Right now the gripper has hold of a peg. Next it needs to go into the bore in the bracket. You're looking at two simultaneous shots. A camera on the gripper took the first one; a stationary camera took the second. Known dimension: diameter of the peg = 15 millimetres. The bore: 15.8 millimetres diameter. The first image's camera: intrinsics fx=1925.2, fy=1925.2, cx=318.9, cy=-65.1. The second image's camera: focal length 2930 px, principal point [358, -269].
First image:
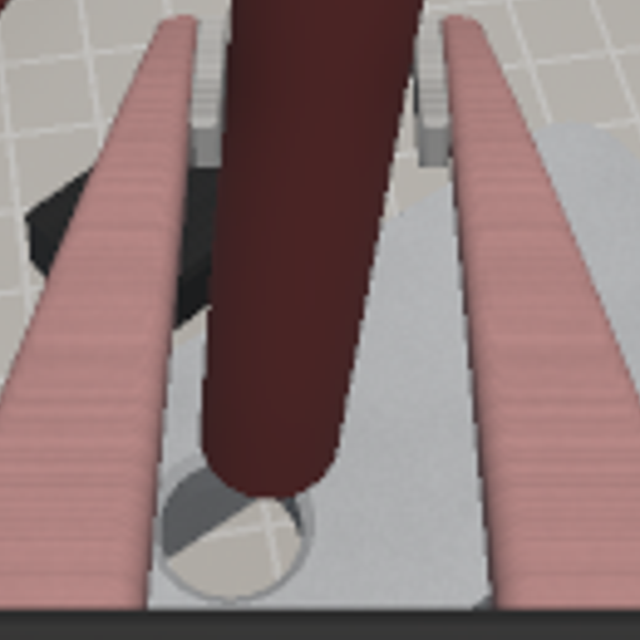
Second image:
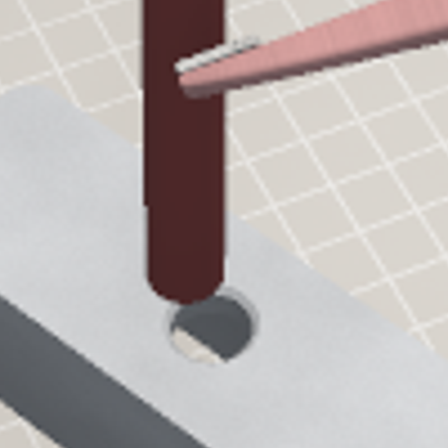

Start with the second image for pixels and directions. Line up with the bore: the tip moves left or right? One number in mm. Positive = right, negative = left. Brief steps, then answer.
Tip at [185, 272], bore at [211, 323]
Gap along the axis ≈ 12.3 mm
Pushed straight in, it lands at [185, 311]
Its miss has a component of 26.4 px left
Scale that way ≈ 5.22 px/mm
Offset = 26.4 / 5.22 = 5.1 mm
=> 5.1
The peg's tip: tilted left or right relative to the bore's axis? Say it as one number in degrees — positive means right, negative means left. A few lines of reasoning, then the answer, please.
Tip at [185, 272]
50 mm back along its center line: [184, 92]
If it were straight, that would be at [184, 101]
The difference has a component of 0.6 px left
At about 5.62 px/mm, that's 0.6 / 5.62 = 0.1 mm
Its back end leans asin(0.1 / 50) = 0° that way
=> 0
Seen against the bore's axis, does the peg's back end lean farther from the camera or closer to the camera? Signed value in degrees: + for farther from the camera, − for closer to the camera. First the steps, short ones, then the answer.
If it were straight, the peg would be seen about 37° from end-on
It's seen about 39° from end-on
Its back end leans 39 - 37 = 2° farther from the camera, so its tip points closer to the camera
=> 2
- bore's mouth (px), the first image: [230, 521]
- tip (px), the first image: [269, 433]
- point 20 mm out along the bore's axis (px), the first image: [231, 435]
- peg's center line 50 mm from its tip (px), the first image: [304, 164]
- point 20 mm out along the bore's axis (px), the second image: [212, 259]
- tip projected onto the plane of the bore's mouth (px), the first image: [267, 485]
